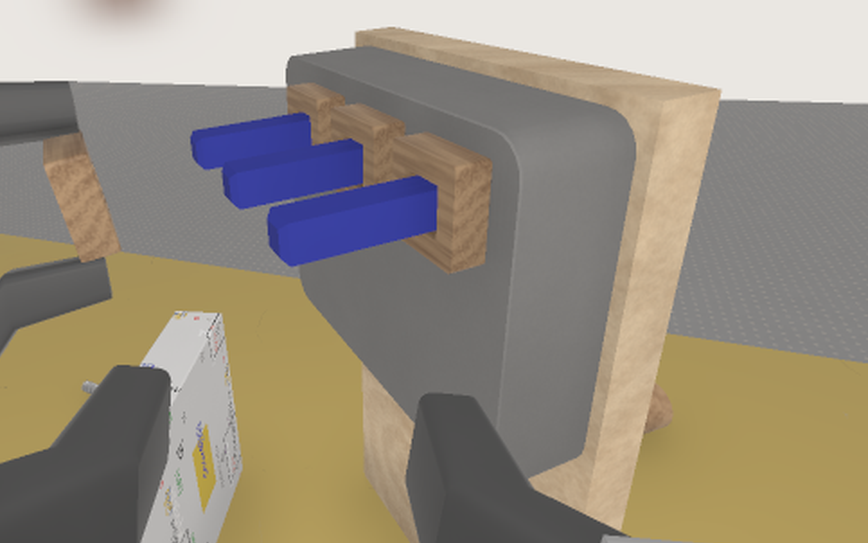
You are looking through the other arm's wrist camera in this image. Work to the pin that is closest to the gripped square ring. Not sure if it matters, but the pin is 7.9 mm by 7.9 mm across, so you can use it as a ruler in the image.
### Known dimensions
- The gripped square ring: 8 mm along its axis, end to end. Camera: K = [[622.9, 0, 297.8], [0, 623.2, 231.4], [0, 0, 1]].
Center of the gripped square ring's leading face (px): [100, 188]
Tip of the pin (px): [226, 186]
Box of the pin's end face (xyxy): [221, 170, 231, 203]
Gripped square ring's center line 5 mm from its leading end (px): [75, 196]
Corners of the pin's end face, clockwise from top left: [221, 170], [228, 178], [231, 203], [224, 194]
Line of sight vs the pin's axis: 77°
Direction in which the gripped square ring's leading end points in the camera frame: [0.91, -0.32, 0.25]
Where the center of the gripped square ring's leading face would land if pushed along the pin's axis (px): [219, 166]
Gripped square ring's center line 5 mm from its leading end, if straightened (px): [74, 193]
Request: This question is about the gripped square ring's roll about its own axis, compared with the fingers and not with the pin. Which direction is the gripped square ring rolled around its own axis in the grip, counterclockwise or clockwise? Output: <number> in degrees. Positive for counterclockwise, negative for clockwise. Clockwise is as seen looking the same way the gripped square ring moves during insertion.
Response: -21
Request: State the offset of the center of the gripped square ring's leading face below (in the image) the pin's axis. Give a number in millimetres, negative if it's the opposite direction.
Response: -4
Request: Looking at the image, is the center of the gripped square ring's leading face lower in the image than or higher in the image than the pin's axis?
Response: Higher
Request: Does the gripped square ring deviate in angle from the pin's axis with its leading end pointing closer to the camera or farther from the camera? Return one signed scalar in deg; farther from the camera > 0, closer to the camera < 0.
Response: -4
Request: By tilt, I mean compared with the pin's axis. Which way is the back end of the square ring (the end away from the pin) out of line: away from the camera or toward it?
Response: Away from the camera
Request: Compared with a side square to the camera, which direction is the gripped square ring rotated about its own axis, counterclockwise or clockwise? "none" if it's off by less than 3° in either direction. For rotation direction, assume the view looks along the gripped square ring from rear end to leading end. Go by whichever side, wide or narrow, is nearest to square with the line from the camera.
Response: Clockwise
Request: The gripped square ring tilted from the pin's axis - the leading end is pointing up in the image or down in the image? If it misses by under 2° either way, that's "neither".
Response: Up
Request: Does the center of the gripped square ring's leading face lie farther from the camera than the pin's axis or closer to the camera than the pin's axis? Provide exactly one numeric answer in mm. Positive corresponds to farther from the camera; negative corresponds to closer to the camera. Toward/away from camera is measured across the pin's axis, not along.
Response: +2
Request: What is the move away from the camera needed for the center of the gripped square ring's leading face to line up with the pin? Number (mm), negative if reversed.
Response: -2
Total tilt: 7°
